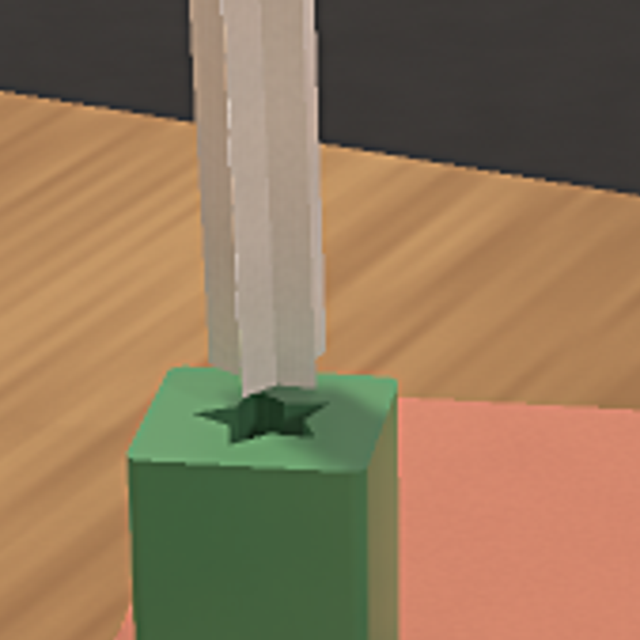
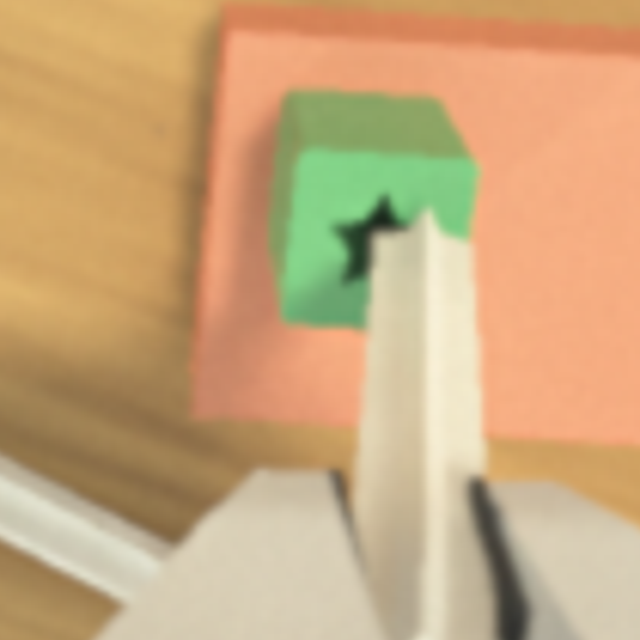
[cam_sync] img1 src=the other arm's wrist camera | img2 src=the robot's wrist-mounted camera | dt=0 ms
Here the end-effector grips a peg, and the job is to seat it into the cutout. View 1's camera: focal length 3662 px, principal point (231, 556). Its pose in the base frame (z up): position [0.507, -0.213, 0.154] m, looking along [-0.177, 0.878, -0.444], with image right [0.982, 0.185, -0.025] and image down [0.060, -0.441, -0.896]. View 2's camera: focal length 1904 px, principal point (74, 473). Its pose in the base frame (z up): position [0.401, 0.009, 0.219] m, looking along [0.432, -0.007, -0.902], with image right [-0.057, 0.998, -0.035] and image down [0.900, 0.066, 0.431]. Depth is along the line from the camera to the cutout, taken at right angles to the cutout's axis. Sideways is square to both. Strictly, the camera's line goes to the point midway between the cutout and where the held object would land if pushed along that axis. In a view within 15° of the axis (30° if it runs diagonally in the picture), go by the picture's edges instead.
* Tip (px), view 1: (271, 367)
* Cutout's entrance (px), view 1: (264, 417)
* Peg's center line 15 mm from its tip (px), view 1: (263, 193)
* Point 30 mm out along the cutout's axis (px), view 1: (256, 37)
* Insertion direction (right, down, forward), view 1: [0.03, 0.90, 0.44]
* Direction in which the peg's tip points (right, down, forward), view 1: [0.04, 0.83, 0.56]
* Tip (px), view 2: (421, 254)
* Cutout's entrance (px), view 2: (378, 244)
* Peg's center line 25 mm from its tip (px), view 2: (420, 348)
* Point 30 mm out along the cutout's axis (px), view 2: (417, 360)
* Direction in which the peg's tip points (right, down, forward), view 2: [0.17, -0.42, 0.89]
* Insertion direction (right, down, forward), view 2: [0.03, -0.43, 0.90]
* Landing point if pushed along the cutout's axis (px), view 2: (418, 245)
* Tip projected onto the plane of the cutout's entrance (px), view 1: (271, 396)

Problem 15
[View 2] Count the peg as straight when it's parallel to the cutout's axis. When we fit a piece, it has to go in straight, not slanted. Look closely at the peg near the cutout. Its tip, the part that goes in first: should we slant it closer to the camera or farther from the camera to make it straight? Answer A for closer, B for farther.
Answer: A

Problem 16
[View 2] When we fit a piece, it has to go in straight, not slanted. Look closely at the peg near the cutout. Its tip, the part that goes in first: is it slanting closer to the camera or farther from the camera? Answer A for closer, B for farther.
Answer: B

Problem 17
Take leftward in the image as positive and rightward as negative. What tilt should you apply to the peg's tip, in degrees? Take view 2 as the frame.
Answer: 7°

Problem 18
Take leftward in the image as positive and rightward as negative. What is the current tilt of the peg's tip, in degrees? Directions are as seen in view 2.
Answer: -7°

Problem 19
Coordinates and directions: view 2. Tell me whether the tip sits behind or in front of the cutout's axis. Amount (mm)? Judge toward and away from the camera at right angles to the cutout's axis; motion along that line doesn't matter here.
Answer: 1.6 mm behind

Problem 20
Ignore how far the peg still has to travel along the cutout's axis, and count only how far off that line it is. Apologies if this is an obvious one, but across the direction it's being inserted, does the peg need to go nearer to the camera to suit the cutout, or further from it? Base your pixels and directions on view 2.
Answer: nearer

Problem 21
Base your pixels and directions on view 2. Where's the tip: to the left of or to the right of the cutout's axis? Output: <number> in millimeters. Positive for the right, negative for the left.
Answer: +3.6

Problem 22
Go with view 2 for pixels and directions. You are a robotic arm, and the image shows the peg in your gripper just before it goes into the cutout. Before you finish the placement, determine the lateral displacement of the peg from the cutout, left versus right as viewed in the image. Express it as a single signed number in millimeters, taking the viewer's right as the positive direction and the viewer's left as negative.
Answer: +3.6 mm

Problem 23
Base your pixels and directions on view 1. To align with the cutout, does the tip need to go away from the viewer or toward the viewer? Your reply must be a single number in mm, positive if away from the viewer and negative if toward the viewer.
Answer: -3.9

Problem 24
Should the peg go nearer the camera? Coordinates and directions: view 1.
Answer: Yes
